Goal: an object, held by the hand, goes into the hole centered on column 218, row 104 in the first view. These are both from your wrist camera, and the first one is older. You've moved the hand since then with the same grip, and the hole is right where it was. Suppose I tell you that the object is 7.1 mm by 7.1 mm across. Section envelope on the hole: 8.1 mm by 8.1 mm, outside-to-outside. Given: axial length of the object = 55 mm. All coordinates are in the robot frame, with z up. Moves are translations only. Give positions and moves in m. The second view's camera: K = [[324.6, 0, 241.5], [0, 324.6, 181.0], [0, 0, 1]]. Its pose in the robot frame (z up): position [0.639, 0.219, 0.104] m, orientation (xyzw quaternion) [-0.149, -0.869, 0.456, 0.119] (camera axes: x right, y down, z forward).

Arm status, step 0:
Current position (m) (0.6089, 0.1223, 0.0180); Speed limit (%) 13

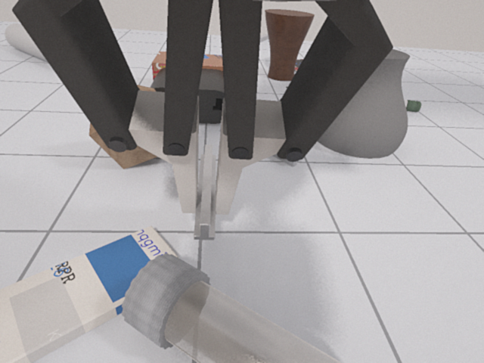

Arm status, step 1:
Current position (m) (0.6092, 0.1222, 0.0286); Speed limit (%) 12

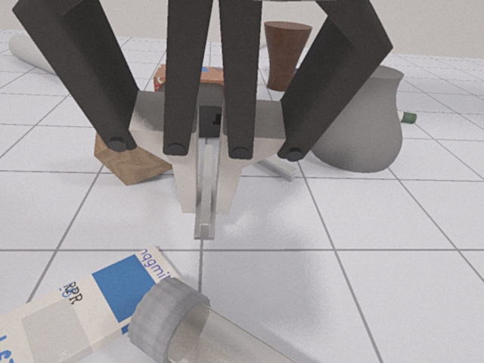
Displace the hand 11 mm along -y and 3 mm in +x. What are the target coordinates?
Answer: (0.6122, 0.1112, 0.0286)
